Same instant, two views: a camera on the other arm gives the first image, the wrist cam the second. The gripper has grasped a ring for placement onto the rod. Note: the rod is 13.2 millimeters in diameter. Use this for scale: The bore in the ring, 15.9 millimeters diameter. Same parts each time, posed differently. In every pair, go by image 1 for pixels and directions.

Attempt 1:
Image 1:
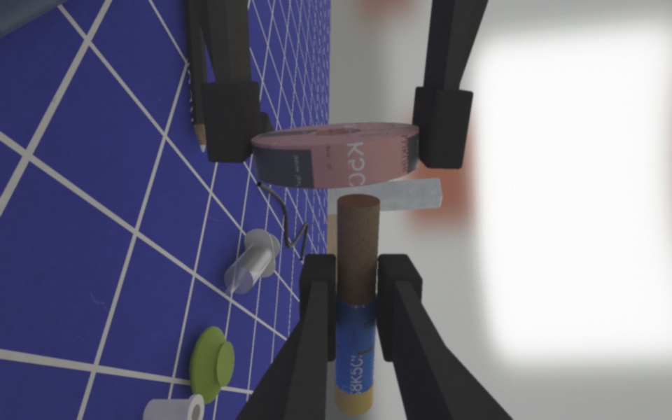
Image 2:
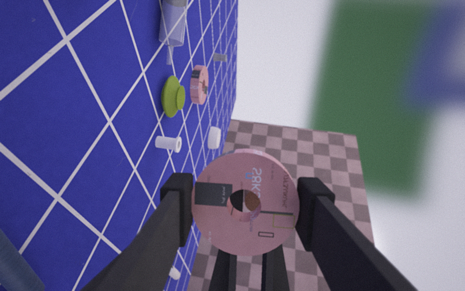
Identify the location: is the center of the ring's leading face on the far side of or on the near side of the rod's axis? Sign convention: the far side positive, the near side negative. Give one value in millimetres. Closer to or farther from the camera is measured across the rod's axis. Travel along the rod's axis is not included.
+5.4
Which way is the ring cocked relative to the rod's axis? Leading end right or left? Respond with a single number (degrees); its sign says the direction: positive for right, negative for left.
+4
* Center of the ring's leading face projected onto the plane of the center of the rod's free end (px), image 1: (336, 194)

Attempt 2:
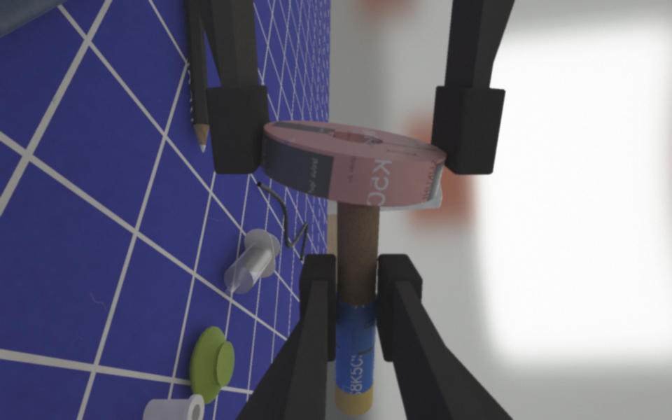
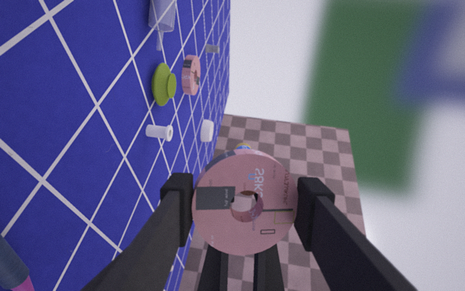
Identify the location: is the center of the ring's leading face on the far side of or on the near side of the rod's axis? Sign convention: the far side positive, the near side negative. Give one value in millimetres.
-4.0
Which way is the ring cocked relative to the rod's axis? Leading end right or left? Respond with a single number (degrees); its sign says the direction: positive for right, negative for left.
-8
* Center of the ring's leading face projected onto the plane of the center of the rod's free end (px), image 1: (348, 204)

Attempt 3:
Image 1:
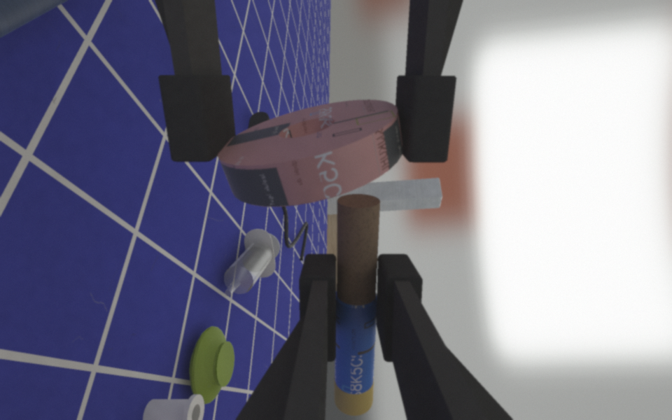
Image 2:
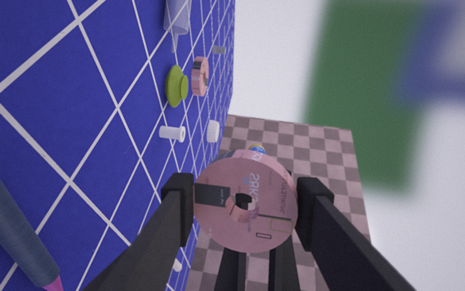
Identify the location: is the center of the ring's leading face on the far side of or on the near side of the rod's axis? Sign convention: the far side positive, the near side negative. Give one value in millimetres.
-2.3
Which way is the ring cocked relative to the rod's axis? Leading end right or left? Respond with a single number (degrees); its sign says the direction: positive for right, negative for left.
+13
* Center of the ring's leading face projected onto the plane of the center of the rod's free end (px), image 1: (317, 202)

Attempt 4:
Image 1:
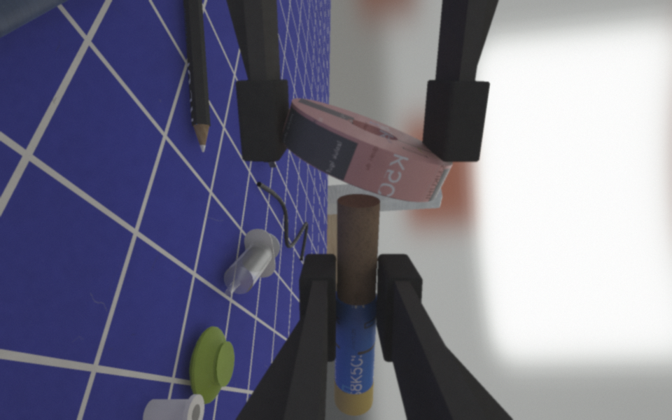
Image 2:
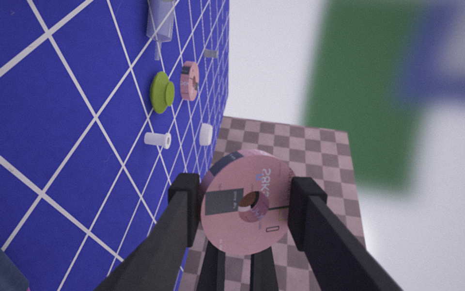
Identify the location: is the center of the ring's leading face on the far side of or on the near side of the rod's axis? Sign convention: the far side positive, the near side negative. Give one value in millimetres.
+3.8
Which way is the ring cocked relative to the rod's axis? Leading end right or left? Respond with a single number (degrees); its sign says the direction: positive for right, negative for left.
-20
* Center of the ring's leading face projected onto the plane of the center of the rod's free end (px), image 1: (358, 196)

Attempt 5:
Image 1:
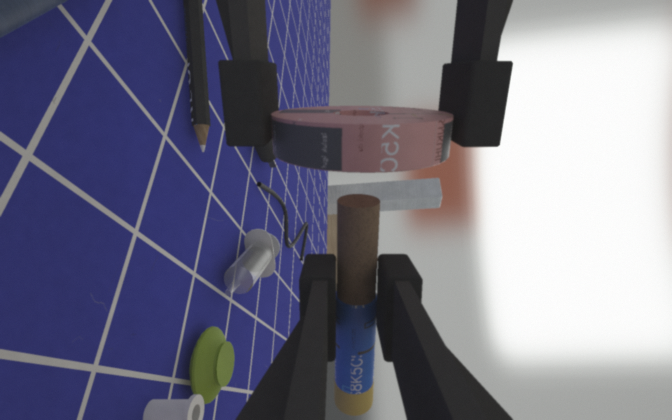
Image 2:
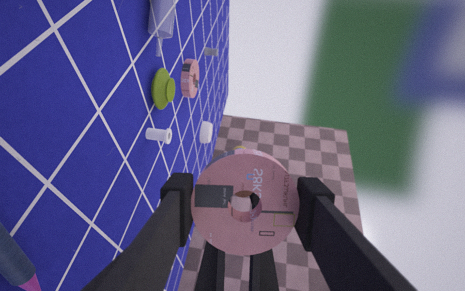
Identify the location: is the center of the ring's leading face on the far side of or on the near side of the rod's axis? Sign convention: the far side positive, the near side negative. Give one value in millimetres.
0.0
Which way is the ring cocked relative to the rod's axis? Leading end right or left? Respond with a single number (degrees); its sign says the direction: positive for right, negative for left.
0
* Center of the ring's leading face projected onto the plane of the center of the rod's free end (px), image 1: (358, 200)
